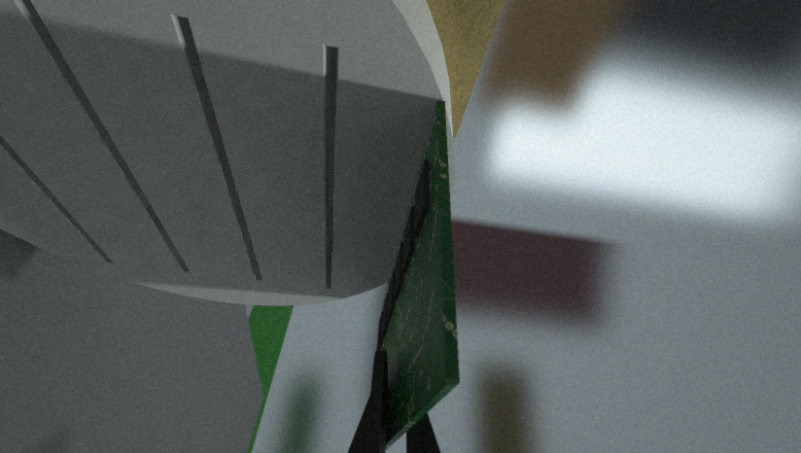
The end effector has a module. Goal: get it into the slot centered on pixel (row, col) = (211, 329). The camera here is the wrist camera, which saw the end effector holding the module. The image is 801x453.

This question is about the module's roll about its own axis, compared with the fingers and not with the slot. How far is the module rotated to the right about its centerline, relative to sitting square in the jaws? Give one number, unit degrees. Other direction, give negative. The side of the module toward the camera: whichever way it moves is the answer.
10
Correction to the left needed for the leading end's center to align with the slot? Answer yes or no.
yes
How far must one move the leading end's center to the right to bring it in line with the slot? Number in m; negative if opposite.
-0.0219
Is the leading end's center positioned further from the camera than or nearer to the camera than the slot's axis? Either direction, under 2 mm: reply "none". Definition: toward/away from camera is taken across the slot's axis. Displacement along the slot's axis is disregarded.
further
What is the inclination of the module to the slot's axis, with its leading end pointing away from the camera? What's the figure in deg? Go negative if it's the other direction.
0
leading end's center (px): (403, 234)
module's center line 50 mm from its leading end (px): (393, 421)
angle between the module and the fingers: 10°
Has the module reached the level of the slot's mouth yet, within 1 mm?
yes
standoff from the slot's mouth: 0.0001 m
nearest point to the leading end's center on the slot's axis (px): (329, 211)
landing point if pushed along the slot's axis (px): (403, 234)
